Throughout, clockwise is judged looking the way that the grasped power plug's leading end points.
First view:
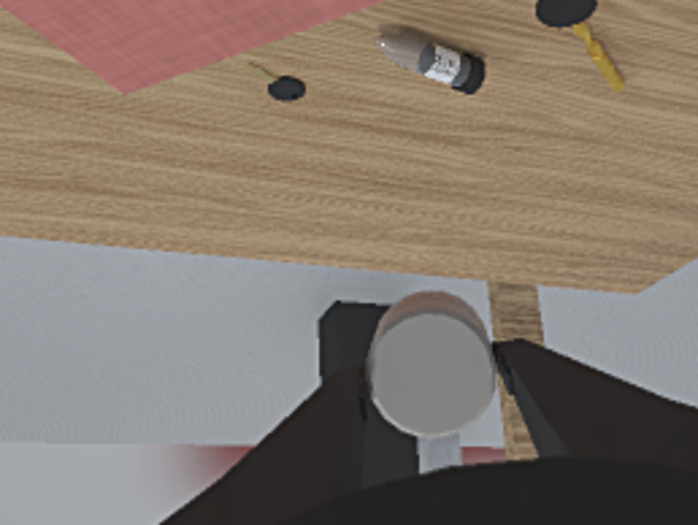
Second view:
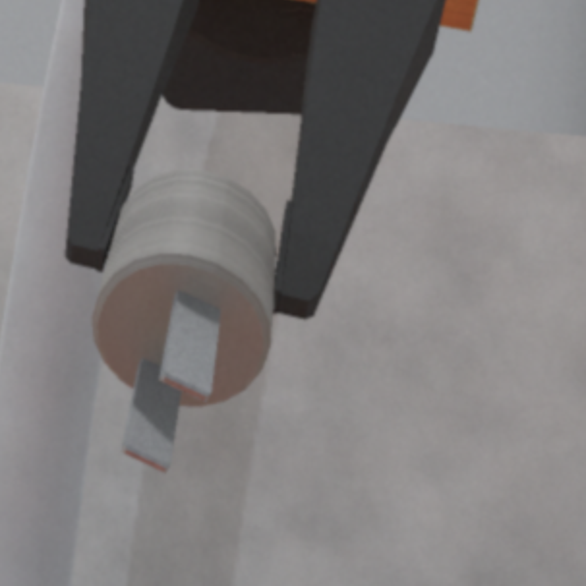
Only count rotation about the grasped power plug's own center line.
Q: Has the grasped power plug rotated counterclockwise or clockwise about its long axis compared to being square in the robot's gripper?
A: counterclockwise
